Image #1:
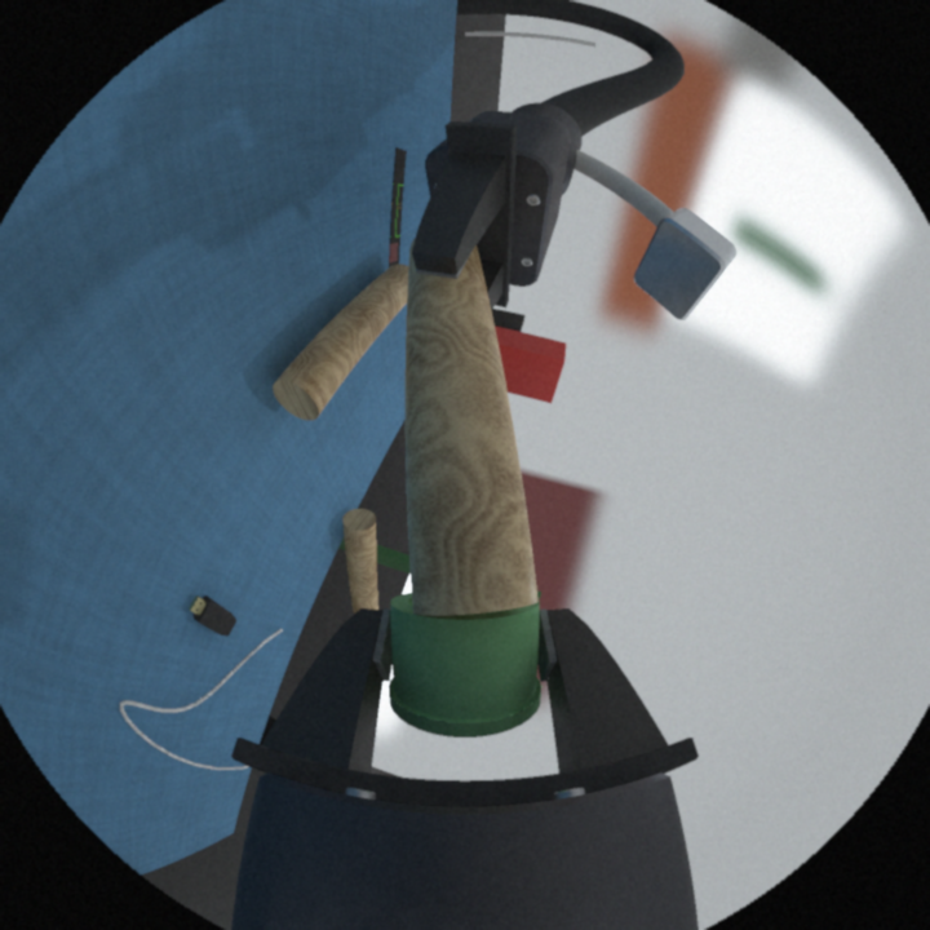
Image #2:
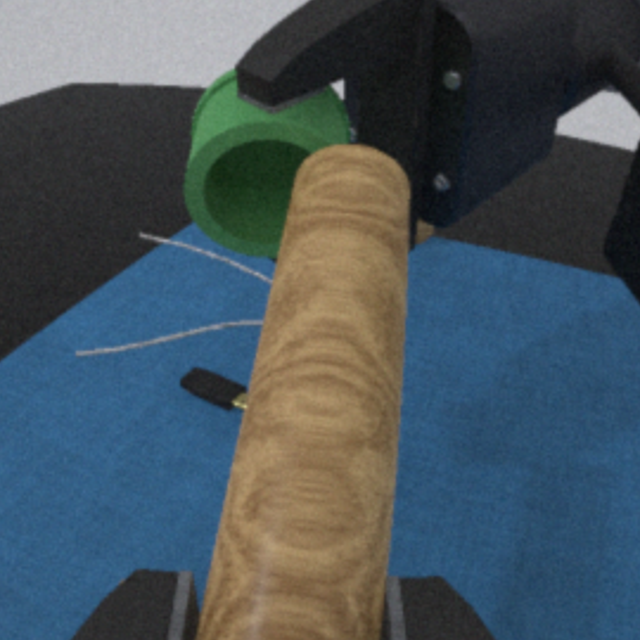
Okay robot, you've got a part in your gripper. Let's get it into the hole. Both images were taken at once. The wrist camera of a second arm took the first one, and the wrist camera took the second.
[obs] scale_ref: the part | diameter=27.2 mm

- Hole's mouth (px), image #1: (464, 601)
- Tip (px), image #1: (475, 608)
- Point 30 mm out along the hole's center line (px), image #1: (464, 495)
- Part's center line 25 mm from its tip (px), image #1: (465, 499)
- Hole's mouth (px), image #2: (268, 195)
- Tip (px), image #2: (352, 190)
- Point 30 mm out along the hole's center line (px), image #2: (264, 282)
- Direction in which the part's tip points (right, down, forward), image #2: [0.16, -0.79, 0.59]
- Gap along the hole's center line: 2.6 mm
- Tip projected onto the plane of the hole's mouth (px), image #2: (351, 183)
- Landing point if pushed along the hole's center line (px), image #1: (475, 619)
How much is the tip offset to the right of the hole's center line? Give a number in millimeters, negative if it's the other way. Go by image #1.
2.6
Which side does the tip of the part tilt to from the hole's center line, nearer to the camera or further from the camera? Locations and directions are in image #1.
Nearer
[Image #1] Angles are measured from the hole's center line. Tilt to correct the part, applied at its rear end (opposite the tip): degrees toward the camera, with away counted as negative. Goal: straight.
9°
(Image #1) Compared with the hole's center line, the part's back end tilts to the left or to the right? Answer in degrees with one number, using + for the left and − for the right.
5
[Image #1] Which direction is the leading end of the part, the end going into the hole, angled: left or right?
right
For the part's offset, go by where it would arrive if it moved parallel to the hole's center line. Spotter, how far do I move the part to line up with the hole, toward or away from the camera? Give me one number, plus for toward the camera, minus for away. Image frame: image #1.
-20.1 mm
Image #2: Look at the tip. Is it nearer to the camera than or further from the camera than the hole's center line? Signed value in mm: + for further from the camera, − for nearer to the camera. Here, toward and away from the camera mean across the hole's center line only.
-2.4
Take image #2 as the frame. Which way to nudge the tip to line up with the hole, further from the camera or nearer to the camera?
Further
